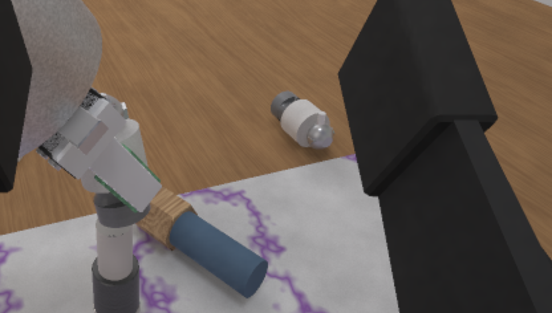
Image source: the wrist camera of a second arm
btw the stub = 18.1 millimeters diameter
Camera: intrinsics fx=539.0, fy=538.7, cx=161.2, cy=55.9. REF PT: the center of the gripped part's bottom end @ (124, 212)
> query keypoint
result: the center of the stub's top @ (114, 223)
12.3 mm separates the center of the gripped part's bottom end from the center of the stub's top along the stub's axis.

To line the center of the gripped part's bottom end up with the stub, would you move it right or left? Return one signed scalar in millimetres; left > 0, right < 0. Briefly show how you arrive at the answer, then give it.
Leading end at (124, 212), stub at (114, 223)
Gap along the axis ≈ 12.3 mm
Pushed straight on, it lands at (124, 231)
Its miss has a component of 10.7 px right
Scale that way ≈ 2.05 px/mm
Offset = 10.7 / 2.05 = 5.2 mm
=> 5.2

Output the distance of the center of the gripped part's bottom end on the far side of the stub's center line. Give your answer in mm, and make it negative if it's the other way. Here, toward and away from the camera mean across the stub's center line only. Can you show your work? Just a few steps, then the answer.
Leading end at (124, 212), stub at (114, 223)
Gap along the axis ≈ 12.3 mm
Pushed straight on, it lands at (124, 231)
Its miss has a component of 9.2 px toward the camera
Scale that way ≈ 1.5 px/mm
Offset = 9.2 / 1.5 = 6.1 mm
=> -6.1

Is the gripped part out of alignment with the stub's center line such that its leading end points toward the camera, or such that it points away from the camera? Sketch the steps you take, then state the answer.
If it were straight, the gripped part would be seen about 47° from end-on
It's seen about 60° from end-on
Its rear end leans 60 - 47 = 13° away from the camera, so its leading end points toward the camera
=> toward

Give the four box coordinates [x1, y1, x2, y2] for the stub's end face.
[95, 210, 132, 236]

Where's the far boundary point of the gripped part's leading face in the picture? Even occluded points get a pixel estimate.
(125, 198)

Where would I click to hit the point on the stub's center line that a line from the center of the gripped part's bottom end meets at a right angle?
(113, 204)
